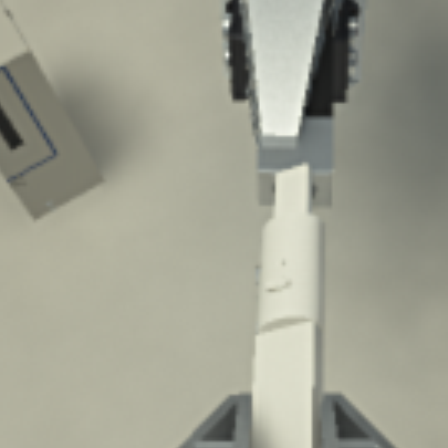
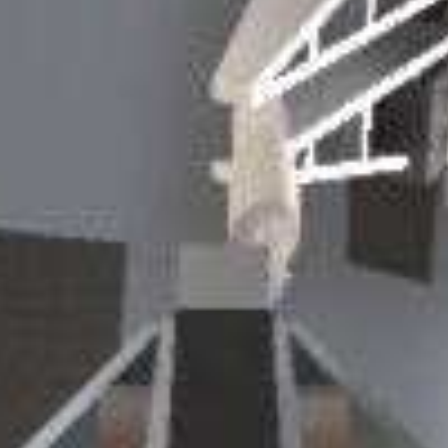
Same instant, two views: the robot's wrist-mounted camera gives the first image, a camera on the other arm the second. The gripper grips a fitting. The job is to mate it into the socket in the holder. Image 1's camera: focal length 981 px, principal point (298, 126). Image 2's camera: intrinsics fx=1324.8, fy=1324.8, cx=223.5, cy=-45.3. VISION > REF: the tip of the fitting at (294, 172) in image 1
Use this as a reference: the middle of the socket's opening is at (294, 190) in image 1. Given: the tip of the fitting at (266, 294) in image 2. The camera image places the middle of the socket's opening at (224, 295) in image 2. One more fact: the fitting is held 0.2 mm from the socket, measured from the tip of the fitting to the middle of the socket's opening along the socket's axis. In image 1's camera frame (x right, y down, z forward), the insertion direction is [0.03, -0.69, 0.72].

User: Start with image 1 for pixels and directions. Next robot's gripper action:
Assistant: Roll the fitting 26° clockwise, as seen from its back end. Shift the fitting 4 mm away from the viewer. Then guide it straight in.

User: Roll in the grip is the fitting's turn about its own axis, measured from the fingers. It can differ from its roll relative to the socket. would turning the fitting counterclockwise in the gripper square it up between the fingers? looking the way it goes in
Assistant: no

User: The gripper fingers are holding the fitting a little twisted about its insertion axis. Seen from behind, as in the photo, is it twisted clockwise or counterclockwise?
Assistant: Counterclockwise
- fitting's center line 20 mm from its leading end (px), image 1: (291, 280)
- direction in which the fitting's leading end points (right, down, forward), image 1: [0.02, -0.69, 0.72]
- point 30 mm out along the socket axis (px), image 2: (224, 162)
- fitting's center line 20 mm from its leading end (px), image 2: (261, 199)
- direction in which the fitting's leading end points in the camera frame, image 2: [0.00, 0.28, -0.96]
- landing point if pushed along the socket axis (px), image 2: (266, 295)
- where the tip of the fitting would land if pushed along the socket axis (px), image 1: (294, 172)
